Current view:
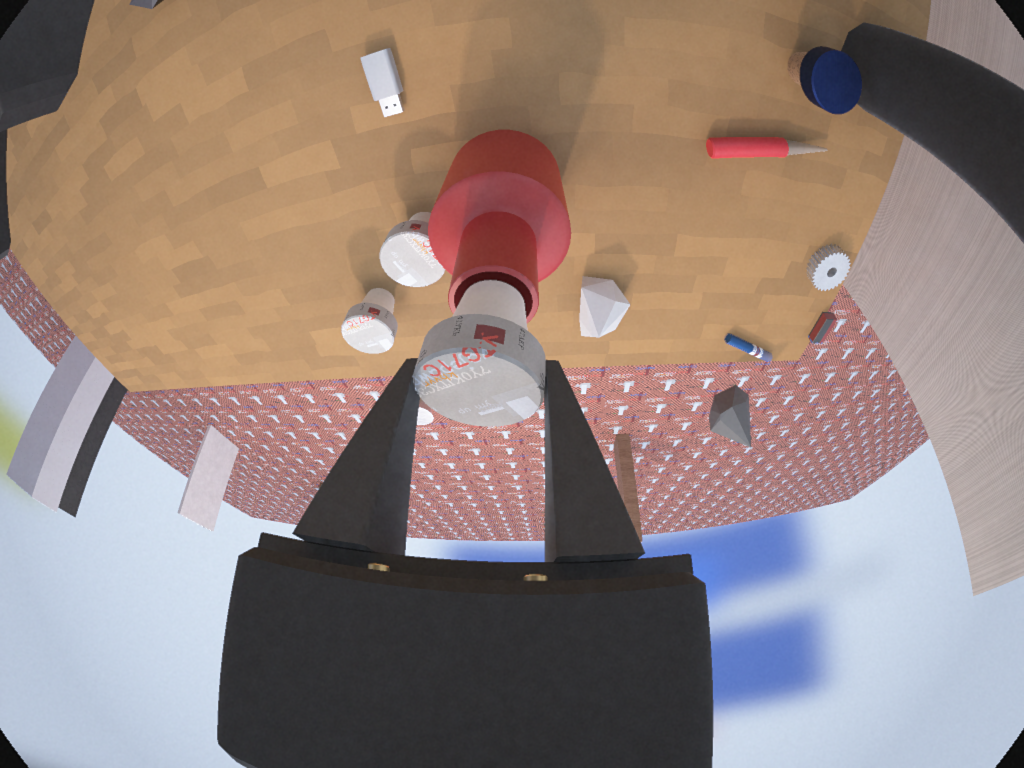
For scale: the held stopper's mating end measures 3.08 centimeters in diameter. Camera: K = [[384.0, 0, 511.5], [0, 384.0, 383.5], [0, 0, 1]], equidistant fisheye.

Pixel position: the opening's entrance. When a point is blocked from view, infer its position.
(493, 302)
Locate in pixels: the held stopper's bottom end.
(493, 304)
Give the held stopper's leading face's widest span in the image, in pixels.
62 px
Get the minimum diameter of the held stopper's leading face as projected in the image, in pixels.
45 px
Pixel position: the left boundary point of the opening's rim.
(453, 299)
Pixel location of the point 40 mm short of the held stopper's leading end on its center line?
(478, 386)
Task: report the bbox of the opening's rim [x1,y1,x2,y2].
[454, 271, 532, 330]
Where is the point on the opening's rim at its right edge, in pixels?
(532, 306)
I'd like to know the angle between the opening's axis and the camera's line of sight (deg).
42 degrees
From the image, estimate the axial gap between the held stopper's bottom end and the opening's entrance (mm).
1.0 mm
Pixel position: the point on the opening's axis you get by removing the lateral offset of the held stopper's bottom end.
(493, 304)
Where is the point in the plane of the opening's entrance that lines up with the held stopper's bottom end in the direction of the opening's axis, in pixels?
(493, 302)
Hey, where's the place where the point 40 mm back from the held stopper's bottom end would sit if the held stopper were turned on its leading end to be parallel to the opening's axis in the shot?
(486, 386)
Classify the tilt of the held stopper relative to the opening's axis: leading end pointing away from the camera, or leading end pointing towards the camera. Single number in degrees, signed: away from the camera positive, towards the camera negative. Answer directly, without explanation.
-1
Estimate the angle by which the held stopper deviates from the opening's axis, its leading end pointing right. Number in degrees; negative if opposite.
4
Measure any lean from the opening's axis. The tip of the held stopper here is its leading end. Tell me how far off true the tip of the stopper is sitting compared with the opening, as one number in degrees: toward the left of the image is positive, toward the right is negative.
-4°
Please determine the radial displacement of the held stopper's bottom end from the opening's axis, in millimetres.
0.2 mm
